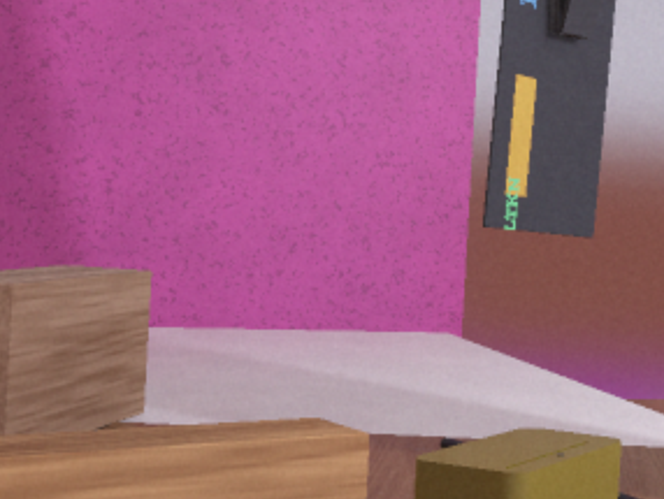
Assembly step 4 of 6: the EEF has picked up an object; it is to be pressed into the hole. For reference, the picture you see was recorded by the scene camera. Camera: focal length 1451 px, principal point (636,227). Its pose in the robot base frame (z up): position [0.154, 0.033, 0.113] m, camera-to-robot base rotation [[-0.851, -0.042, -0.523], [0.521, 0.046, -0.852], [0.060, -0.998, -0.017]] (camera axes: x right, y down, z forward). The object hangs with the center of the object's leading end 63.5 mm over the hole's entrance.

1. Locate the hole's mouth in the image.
(549,454)
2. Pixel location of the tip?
(540,232)
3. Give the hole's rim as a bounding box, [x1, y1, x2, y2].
[505, 441, 588, 468]
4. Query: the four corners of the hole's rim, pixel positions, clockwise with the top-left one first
(505,467), (584,441), (588,442), (510,468)
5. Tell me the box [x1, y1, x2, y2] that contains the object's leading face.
[485, 227, 590, 237]
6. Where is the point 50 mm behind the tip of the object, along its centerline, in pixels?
(557,60)
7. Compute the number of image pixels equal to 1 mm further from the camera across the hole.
0.6
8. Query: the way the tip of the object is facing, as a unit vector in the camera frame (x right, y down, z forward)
[-0.09, 1.00, -0.02]
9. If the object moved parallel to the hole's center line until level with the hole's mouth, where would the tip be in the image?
(527,451)
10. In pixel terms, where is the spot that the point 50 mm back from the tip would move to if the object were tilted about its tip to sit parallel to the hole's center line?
(550,59)
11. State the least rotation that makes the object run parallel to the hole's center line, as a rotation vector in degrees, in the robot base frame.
[-1, 3, 0]
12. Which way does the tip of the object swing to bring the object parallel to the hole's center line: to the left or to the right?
right
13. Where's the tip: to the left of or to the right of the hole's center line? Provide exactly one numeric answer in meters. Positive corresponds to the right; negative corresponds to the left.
-0.006
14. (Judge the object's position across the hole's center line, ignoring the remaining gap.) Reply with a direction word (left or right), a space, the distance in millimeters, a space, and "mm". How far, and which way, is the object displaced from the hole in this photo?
left 6 mm
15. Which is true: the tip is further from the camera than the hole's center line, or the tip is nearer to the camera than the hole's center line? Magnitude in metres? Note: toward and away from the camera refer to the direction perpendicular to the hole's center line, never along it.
Unclear from this view: somewhere between 0.004 m nearer and 0.012 m further. A closer look or another angle would help.
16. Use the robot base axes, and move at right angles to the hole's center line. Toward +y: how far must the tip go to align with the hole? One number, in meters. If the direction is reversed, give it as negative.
0.005
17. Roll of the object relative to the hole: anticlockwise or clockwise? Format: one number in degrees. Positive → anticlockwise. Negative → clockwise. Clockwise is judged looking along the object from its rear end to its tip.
-9.7
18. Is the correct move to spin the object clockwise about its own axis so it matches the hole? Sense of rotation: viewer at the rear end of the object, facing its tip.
no
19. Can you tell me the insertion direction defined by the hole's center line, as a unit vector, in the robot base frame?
[0.00, 0.00, -1.00]
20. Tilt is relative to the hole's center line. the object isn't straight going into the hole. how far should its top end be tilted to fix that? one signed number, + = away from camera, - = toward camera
-1.8°
